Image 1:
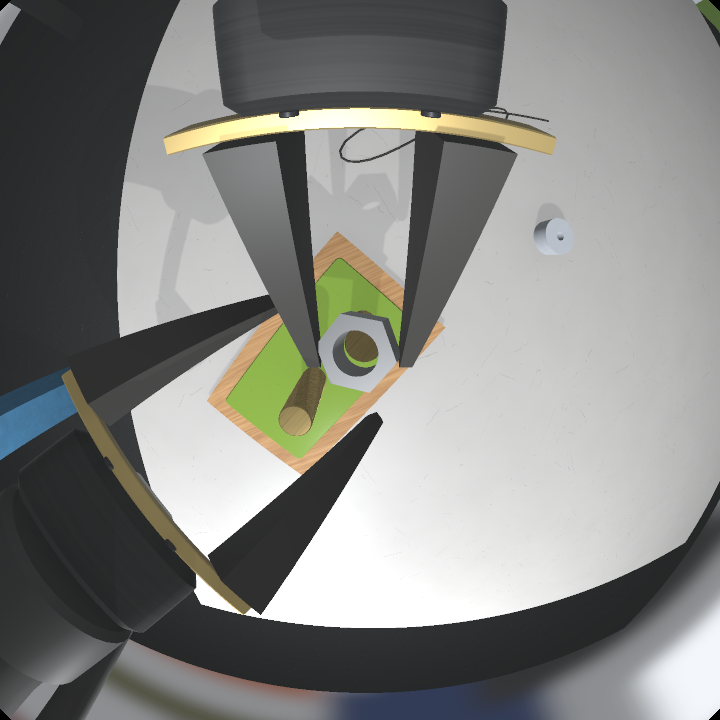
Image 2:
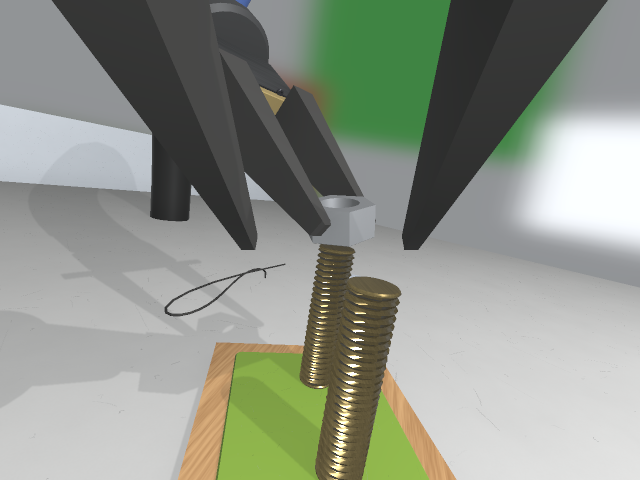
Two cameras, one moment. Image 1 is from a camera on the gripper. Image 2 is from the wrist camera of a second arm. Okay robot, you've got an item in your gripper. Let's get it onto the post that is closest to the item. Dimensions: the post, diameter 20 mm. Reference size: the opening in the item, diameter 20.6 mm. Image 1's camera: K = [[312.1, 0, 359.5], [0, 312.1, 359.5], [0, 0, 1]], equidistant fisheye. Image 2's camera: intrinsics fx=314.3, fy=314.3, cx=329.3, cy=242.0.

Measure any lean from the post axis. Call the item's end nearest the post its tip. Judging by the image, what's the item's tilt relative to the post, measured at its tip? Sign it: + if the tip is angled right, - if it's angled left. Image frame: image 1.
14°
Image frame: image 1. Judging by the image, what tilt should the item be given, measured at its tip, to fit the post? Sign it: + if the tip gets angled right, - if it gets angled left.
-14°
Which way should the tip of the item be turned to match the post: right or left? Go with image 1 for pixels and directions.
Left
